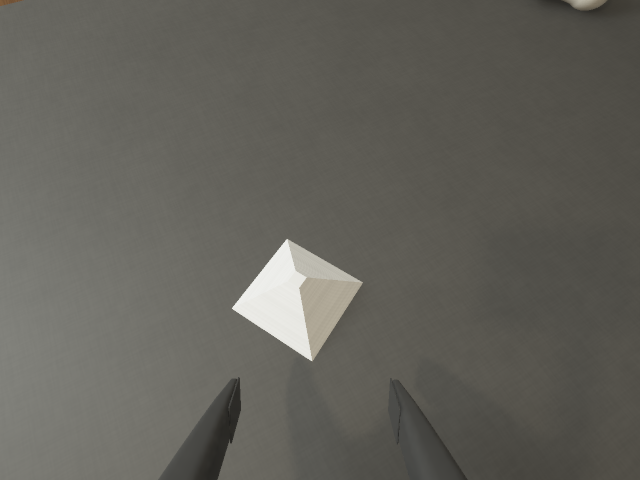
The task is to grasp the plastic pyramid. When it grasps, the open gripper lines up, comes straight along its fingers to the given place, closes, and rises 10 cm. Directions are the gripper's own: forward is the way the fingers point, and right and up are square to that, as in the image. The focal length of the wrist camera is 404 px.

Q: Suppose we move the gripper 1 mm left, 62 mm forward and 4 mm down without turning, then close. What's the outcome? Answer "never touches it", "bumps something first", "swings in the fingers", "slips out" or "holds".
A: slips out
